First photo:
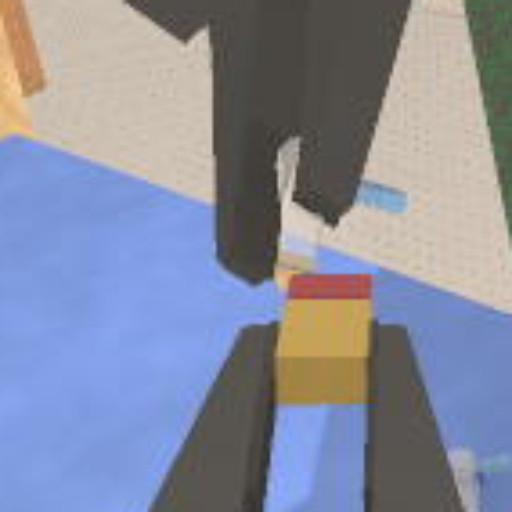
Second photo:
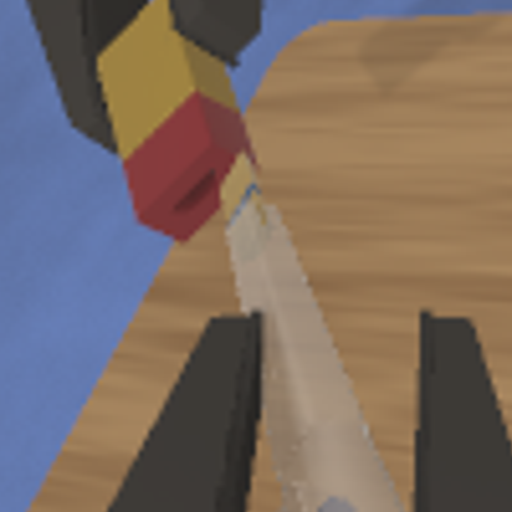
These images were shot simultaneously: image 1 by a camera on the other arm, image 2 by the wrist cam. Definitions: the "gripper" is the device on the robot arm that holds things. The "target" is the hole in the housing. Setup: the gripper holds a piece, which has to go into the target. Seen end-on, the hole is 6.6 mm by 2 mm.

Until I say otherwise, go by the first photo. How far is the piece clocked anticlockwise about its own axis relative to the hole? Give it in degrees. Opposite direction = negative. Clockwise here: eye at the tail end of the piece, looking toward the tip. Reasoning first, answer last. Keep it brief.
Across its tip, its midline runs from [273, 282] to [310, 293]
Matched to the hole, that would run from [272, 288] to [311, 287]
So it's rolled about 17° anticlockwise
Answer: 17
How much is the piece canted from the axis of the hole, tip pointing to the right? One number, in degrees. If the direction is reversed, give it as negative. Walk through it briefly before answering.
Tip at [291, 288]
20 mm back along its center line: [301, 232]
If it were straight, that would be at [301, 233]
The difference has a component of 0.1 px to the left
At about 6.78 px/mm, that's 0.1 / 6.78 = 0.0 mm
Its tail end leans asin(0.0 / 20) = 0° that way
Answer: 0
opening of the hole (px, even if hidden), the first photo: [331, 298]
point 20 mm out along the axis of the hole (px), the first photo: [337, 241]
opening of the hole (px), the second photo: [198, 194]
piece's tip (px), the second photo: [236, 171]
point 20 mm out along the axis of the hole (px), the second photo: [243, 349]
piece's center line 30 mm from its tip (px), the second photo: [311, 414]
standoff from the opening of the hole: 2.3 mm
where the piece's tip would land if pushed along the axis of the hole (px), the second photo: [231, 154]
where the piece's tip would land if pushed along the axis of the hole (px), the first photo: [290, 294]
